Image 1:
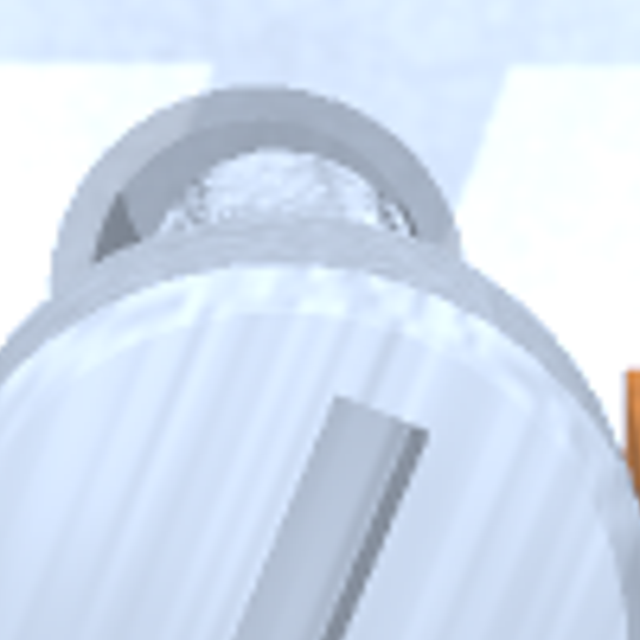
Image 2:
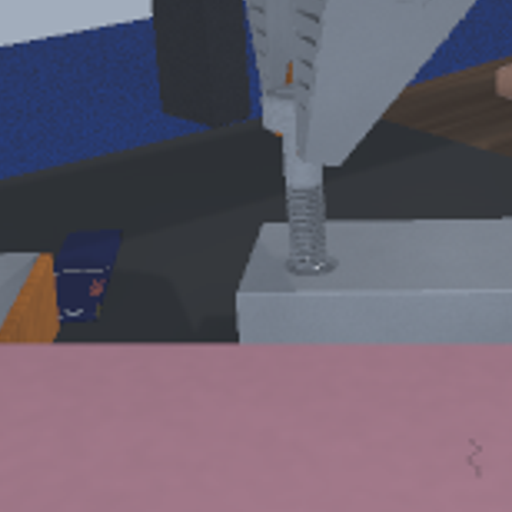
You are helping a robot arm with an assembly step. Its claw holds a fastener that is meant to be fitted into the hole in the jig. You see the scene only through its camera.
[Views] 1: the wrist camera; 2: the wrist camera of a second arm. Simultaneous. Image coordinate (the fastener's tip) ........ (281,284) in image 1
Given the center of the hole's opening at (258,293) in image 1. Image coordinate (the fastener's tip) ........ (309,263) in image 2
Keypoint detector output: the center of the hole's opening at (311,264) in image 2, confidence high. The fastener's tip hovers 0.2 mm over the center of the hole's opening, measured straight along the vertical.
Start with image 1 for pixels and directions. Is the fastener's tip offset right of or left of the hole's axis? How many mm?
0.7 mm right
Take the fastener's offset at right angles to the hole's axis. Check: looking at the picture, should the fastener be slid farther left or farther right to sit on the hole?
Farther left
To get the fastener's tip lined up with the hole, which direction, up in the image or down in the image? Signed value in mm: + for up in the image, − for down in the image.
-0.3
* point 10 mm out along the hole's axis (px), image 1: (255,368)
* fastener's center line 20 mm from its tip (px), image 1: (281,446)
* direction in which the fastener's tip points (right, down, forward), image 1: [0.00, -0.10, 1.00]
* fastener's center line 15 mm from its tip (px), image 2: (305,196)
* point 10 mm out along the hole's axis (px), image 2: (308,220)
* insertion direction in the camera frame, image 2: [0.05, 0.96, 0.28]
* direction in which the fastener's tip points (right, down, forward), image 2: [0.05, 0.96, 0.28]
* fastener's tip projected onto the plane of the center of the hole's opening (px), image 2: (309,263)
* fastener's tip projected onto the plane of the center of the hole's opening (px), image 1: (281,283)
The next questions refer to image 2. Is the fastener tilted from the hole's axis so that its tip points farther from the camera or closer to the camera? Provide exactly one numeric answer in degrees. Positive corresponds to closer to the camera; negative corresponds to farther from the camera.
0
